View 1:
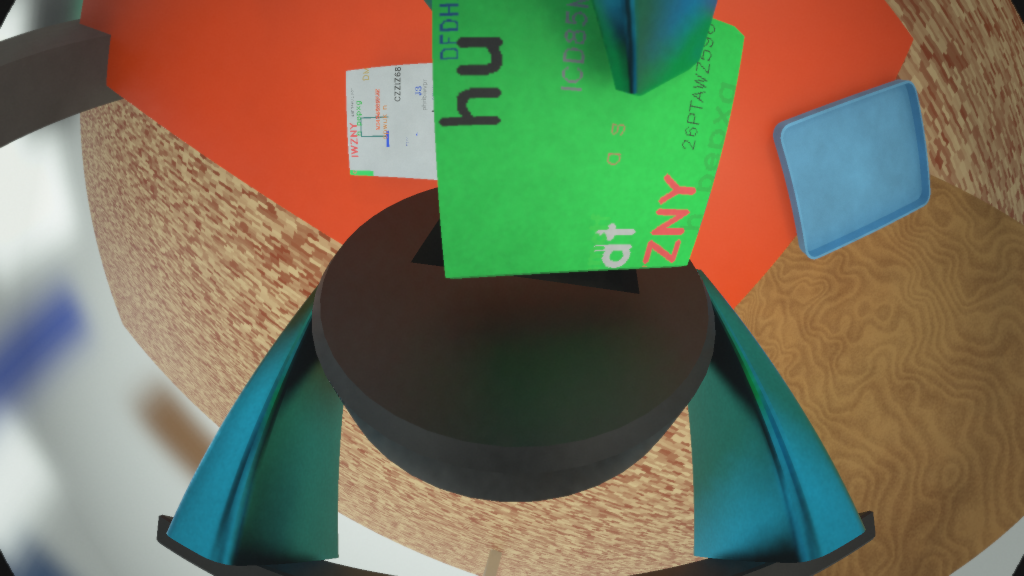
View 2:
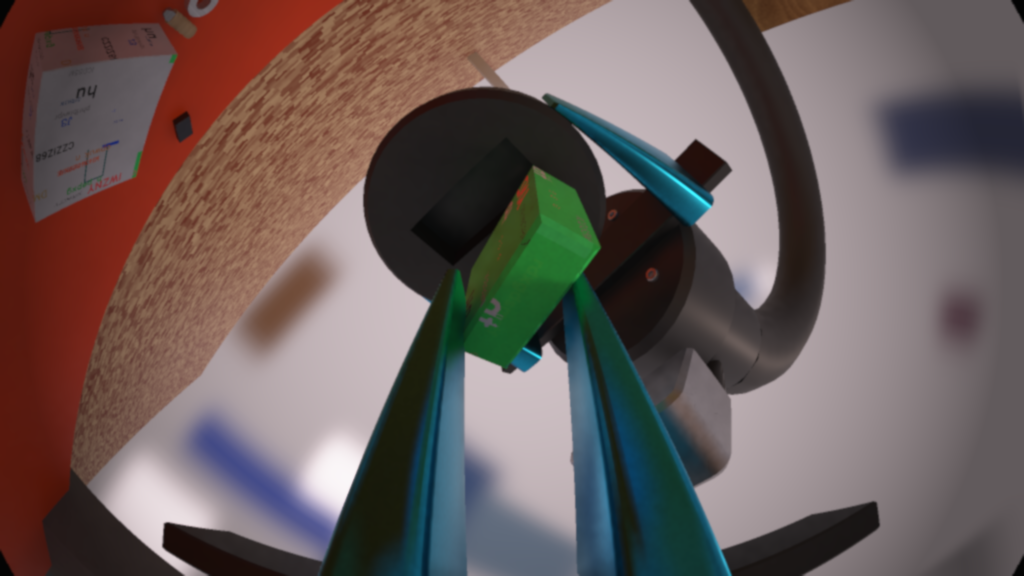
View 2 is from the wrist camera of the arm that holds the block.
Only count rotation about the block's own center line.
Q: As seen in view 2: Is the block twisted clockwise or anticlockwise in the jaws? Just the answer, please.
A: clockwise

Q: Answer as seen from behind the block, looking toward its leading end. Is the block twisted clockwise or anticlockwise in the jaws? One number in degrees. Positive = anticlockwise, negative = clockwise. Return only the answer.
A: -31

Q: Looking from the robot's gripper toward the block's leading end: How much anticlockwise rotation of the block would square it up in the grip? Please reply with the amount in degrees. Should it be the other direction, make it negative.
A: 31
